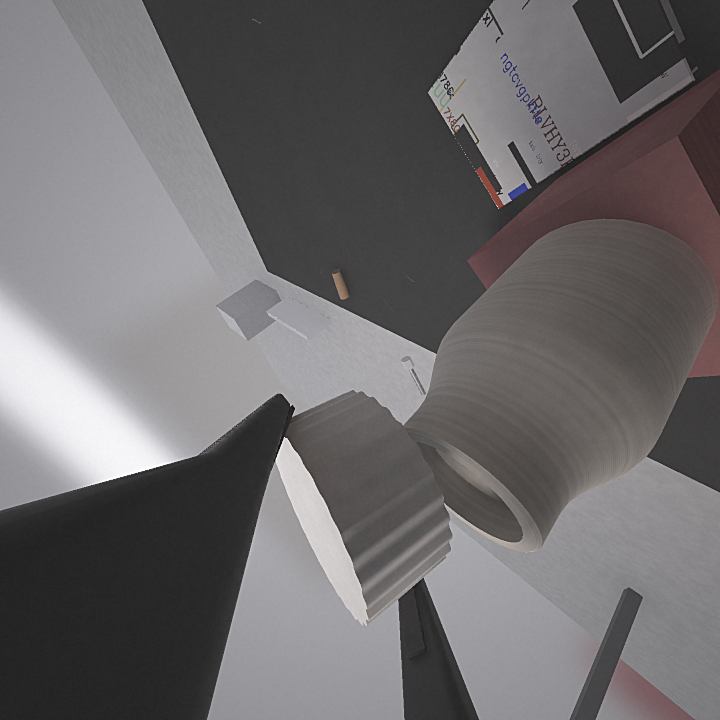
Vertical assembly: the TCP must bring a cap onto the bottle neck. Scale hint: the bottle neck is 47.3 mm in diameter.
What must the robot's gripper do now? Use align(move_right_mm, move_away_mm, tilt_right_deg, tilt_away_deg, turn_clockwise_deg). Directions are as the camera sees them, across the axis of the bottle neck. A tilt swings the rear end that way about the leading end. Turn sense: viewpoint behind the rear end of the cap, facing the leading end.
align(18.8, -2.9, 14, 12, 0)
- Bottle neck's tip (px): (456, 490)
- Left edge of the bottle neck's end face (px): (396, 438)
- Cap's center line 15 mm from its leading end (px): (342, 498)
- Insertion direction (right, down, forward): [0.68, -0.62, 0.39]
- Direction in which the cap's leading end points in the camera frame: [0.83, -0.34, 0.45]
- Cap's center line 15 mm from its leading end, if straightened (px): (350, 511)
